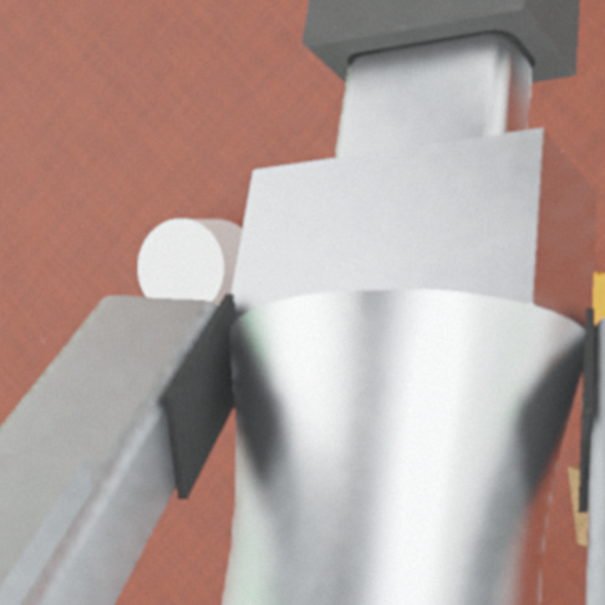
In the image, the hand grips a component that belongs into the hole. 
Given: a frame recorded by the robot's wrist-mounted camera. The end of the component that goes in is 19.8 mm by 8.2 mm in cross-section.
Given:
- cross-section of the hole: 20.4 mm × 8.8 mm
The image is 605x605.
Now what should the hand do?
It's lined up and straight, so slide it straight in.

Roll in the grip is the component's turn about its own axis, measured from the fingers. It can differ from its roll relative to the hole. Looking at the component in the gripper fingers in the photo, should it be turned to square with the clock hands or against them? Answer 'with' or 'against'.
with

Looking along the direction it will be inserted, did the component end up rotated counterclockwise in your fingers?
Yes

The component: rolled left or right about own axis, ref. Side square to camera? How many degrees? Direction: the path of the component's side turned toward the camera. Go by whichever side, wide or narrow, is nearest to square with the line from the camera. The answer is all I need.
left, 30.3°

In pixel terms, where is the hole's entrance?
(441, 62)

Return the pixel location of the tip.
(440, 63)

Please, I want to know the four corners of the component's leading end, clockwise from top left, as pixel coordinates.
(346, 58), (504, 30), (533, 69), (382, 93)

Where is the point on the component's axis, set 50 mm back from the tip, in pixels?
(389, 533)

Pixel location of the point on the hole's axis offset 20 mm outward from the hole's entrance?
(422, 230)

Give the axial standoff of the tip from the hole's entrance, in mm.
0.2 mm

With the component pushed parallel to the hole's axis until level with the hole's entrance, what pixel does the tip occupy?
(440, 62)

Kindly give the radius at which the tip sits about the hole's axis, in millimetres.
0.1 mm
